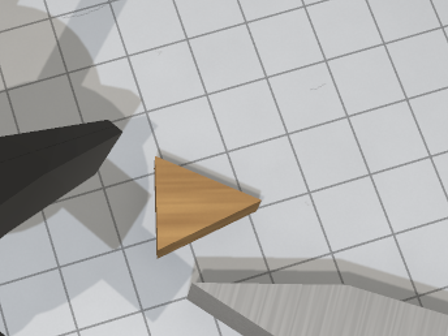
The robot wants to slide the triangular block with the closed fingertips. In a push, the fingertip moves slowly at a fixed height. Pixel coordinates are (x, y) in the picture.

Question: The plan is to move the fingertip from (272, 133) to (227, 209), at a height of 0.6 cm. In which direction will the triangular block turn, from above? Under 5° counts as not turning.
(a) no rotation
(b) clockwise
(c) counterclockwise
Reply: b
